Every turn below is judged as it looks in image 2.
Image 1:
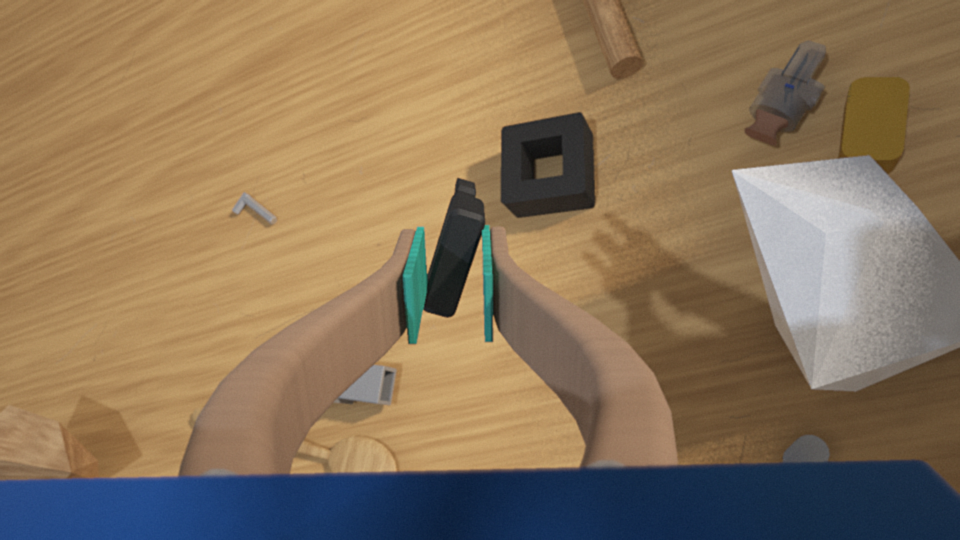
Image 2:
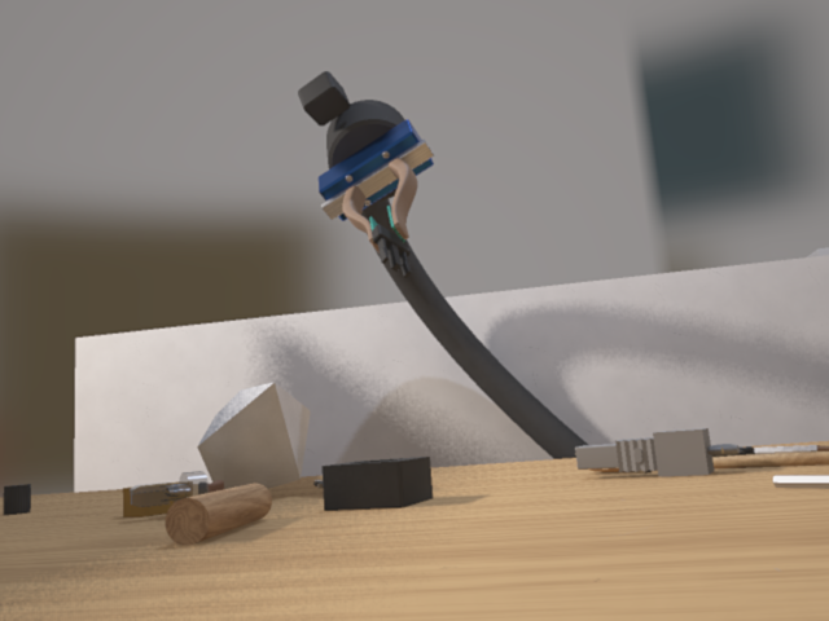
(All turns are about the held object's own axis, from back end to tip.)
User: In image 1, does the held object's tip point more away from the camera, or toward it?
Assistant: Away
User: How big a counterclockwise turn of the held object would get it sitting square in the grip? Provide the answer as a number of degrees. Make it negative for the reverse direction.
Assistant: -19
